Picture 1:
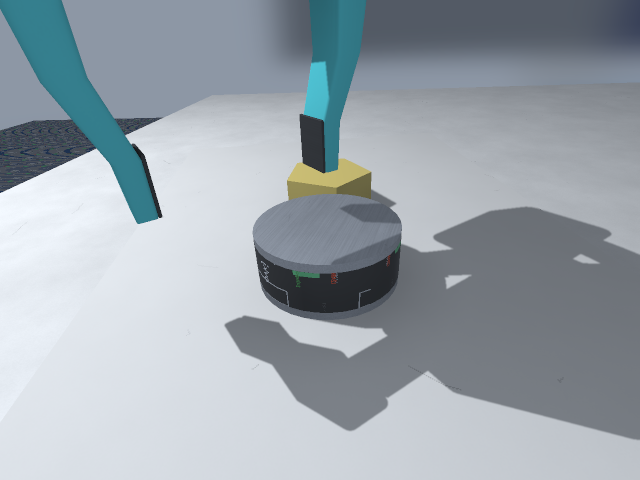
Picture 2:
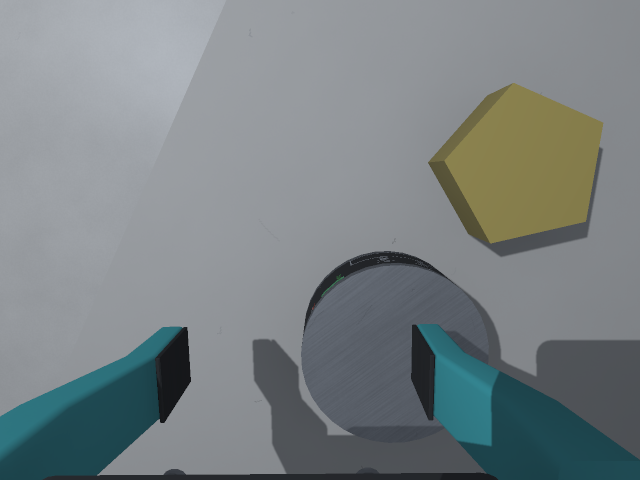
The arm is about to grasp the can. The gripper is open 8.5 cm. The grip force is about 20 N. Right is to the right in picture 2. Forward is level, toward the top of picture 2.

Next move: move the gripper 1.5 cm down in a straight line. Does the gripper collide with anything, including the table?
No.
